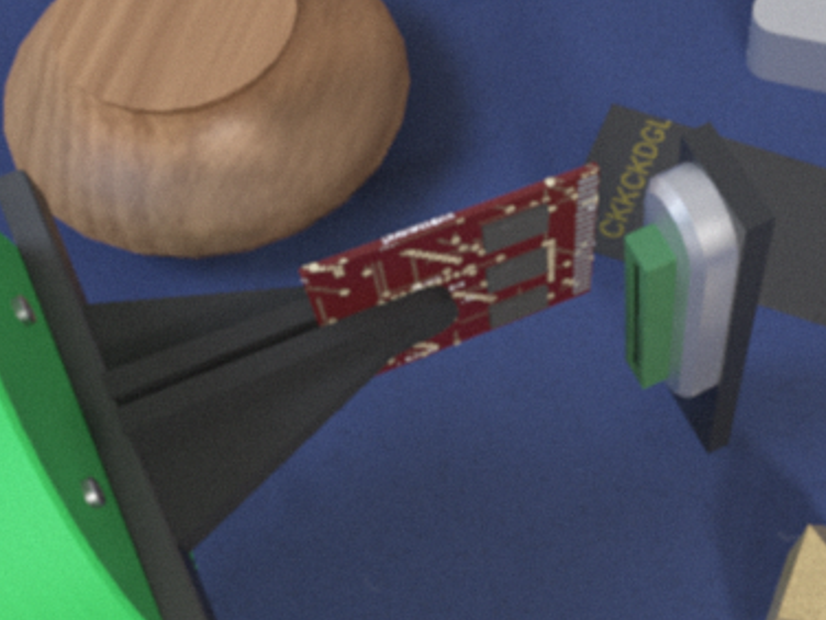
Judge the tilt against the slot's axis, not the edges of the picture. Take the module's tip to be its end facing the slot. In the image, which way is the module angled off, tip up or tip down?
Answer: Tip down
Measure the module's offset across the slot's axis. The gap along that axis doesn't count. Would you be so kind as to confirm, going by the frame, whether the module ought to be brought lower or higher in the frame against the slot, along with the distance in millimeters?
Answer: Lower, 18.3 mm
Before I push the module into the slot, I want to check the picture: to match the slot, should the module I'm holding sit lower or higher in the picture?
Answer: lower
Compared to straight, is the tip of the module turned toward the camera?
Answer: No
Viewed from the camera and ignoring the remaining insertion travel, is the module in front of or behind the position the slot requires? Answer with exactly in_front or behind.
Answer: in_front
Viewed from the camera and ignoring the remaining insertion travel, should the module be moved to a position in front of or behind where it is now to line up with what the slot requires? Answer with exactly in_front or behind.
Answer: behind
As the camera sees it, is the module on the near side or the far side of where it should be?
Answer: the near side
